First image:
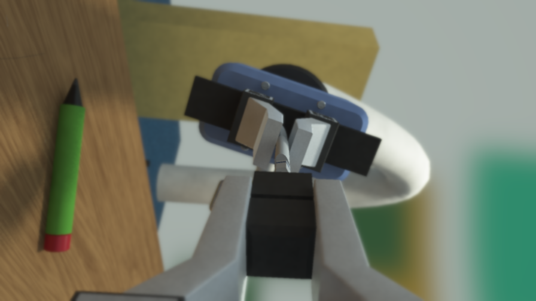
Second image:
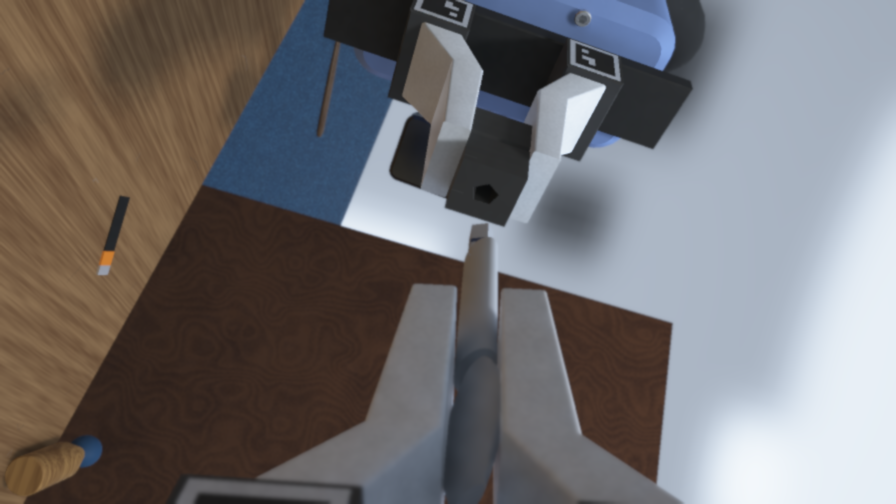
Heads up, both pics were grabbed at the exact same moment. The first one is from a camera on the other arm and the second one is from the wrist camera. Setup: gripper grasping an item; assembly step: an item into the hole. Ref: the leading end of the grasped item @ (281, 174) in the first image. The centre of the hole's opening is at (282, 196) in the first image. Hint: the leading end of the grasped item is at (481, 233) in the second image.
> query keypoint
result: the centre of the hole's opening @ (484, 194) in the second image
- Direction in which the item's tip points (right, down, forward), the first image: [-0.04, 0.22, -0.97]
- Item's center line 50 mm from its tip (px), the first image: (282, 143)
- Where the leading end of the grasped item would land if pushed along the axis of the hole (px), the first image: (280, 208)

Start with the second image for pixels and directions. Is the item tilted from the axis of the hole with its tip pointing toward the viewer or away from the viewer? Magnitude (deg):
Away, 15 deg

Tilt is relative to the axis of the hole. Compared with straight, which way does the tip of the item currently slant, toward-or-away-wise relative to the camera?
Away from the camera

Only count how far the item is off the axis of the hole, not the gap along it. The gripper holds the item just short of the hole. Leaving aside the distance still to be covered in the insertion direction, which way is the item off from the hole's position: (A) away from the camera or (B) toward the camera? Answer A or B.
B
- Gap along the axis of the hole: 18.4 mm
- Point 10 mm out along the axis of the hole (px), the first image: (282, 176)
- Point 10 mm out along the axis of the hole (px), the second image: (480, 222)

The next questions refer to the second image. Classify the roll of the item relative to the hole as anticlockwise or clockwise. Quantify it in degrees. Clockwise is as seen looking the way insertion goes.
Clockwise, 9 deg

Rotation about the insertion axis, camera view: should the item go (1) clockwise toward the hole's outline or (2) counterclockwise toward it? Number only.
2

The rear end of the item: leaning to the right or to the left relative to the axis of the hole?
Right

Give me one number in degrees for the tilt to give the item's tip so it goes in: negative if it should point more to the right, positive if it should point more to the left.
-3°
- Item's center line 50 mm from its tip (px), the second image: (473, 396)

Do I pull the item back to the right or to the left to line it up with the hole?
left

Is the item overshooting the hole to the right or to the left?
right
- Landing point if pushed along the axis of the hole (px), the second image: (489, 179)

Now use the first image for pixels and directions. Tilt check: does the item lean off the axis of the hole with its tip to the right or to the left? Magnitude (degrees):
0 deg

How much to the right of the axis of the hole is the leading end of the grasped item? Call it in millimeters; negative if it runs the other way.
-0.3
